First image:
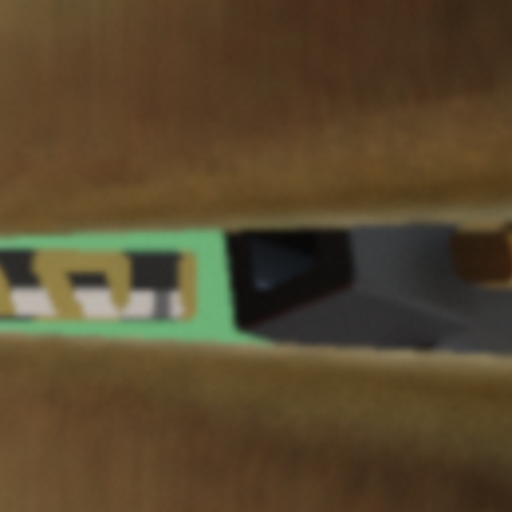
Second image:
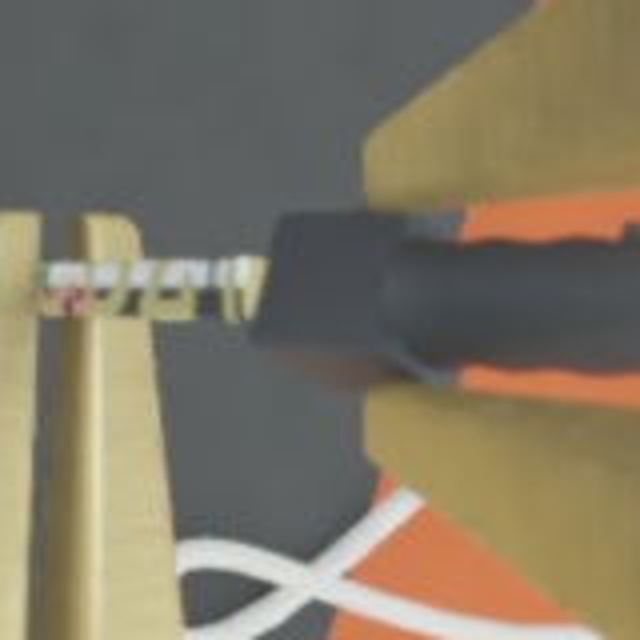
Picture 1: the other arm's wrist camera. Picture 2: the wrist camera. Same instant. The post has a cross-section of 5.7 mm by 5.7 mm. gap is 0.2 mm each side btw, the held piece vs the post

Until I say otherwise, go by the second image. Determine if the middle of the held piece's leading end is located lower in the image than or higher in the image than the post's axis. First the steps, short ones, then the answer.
Leading end at [301, 302], post at [260, 290]
Gap along the axis ≈ 10.4 mm
Pushed straight on, it lands at [229, 301]
Its miss has a component of 11.6 px toward the bottom of the picture
Scale that way ≈ 10.98 px/mm
Offset = 11.6 / 10.98 = 1.1 mm
Final answer: Lower
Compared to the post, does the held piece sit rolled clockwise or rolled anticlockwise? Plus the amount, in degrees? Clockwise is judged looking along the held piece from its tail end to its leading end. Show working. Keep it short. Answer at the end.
Across its leading end, its midline runs from [284, 368] to [318, 238]
Matched to the post, that would run from [301, 372] to [301, 232]
So it's rolled about 22° clockwise
Final answer: Clockwise, 22 degrees
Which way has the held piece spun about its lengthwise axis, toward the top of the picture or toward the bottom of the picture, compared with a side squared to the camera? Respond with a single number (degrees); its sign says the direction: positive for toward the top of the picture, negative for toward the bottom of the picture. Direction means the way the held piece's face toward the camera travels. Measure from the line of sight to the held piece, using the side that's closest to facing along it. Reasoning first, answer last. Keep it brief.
Across its leading end, its midline runs from [284, 368] to [318, 238]
Square to the camera, that would run from [300, 372] to [302, 232]
So it's rolled about 22° toward the top of the picture
Final answer: 22
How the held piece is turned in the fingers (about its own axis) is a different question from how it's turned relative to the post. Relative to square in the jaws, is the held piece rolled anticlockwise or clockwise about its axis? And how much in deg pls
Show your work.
Across its leading end, its midline runs from [284, 368] to [318, 238]
Square in the fingers, that would run from [301, 372] to [301, 232]
So it's rolled about 22° clockwise
Final answer: Clockwise, 22 degrees
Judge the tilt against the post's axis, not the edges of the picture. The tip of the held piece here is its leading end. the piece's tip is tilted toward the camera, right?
yes
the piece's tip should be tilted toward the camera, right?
no
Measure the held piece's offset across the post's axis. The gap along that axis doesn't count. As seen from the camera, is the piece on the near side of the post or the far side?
near
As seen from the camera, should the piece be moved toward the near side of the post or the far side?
far
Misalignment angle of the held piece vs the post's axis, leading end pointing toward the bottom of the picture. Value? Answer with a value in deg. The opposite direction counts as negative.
0
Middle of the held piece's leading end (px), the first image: [282, 245]
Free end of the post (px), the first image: [170, 285]
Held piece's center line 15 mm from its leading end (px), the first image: [421, 290]
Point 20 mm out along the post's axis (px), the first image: [364, 287]
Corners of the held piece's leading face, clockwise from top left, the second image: [277, 209], [357, 265], [325, 392], [241, 342]
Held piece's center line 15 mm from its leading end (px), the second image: [454, 304]
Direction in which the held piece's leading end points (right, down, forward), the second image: [-0.64, 0.01, 0.76]
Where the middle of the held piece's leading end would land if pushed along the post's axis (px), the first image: [180, 244]
